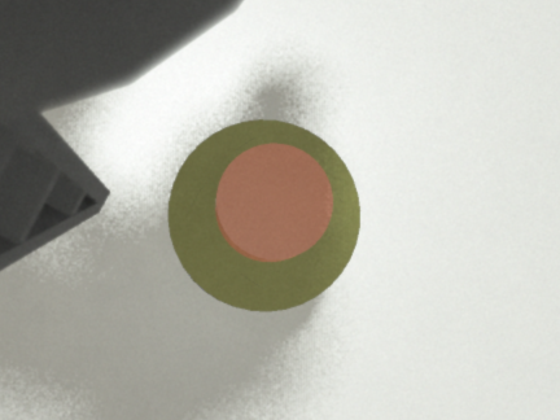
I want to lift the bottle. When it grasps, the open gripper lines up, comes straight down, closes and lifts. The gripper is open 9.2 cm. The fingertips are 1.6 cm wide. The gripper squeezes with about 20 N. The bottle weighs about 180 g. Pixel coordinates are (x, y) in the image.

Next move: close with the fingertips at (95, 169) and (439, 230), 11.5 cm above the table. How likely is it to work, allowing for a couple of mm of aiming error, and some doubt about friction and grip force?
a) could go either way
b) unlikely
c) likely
c
